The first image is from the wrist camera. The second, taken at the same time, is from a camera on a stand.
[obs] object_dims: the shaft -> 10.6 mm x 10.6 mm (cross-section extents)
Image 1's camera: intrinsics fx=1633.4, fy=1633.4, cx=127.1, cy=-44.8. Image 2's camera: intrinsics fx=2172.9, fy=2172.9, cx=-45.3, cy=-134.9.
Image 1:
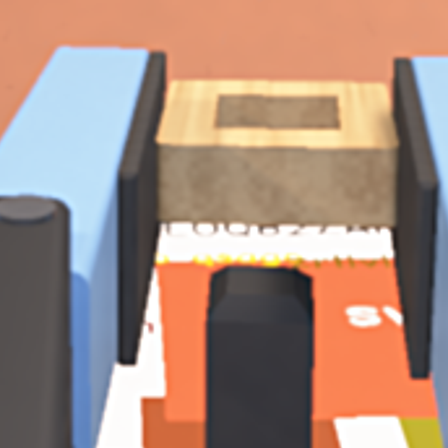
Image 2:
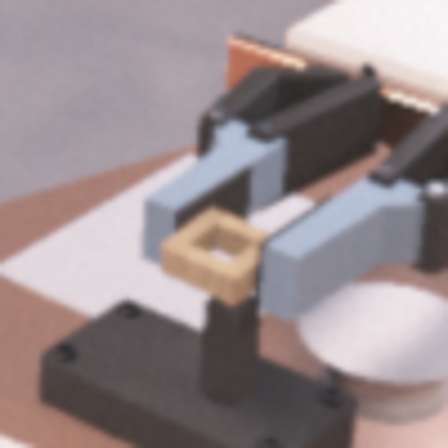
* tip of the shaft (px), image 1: x=261, y=279
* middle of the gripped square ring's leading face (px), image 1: x=276, y=188
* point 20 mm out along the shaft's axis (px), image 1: x=264, y=88
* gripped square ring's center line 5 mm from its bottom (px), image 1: x=277, y=140
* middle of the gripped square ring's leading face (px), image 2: x=222, y=269
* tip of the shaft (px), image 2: x=234, y=293
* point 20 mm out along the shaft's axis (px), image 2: x=238, y=223
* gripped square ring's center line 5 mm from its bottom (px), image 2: x=222, y=252
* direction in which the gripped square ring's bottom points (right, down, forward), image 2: [0.01, 0.92, 0.39]
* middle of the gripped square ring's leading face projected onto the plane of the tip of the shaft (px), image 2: x=220, y=298
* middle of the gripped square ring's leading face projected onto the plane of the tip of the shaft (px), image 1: x=275, y=262
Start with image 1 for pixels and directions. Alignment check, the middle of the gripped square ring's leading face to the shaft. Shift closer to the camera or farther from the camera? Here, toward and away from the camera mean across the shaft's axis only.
closer
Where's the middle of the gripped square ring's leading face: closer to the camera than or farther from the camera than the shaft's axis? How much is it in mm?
farther, 4 mm
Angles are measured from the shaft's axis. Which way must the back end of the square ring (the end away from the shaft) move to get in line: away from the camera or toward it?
Toward it
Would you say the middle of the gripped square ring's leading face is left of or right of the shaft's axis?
right
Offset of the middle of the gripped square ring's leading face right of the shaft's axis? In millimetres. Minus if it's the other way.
1
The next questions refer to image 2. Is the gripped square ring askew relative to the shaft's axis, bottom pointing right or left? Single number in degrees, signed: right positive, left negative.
1
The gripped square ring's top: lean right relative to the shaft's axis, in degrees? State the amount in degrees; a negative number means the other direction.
-1
